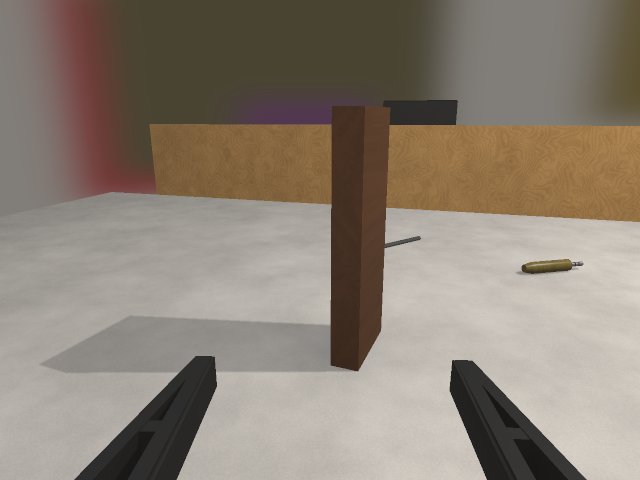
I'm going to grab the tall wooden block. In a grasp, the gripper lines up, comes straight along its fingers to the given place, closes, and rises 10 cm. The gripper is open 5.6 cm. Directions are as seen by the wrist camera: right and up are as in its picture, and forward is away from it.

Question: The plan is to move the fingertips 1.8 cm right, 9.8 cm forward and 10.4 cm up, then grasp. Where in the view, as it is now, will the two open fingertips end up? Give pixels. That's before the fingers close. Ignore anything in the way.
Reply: (306, 85) and (426, 84)

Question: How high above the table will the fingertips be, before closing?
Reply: 13.6 cm

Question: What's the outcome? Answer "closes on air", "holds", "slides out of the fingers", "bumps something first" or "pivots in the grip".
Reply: closes on air
